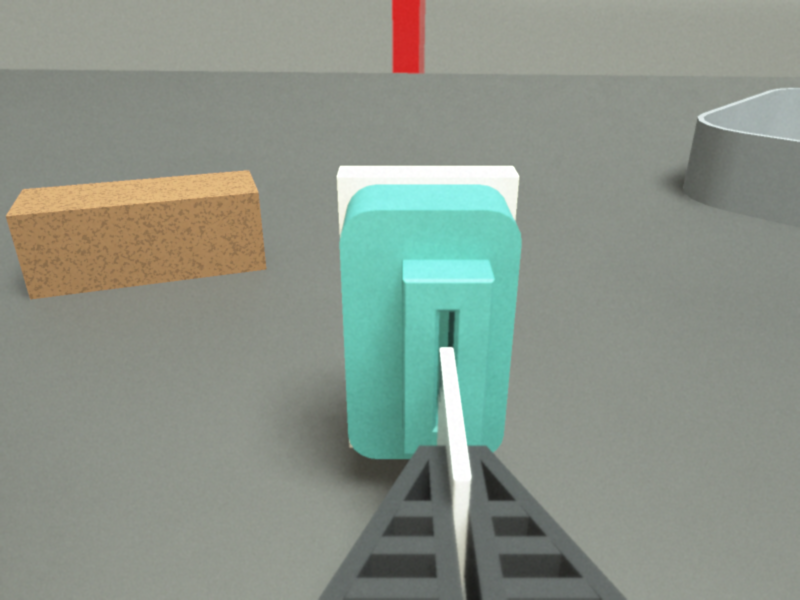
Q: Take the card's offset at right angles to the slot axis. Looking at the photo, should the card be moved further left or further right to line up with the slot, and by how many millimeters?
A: Further right, 0.8 mm

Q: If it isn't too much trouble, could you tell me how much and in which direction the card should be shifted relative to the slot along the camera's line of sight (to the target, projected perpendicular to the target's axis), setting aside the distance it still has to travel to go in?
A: 5.2 mm toward the camera
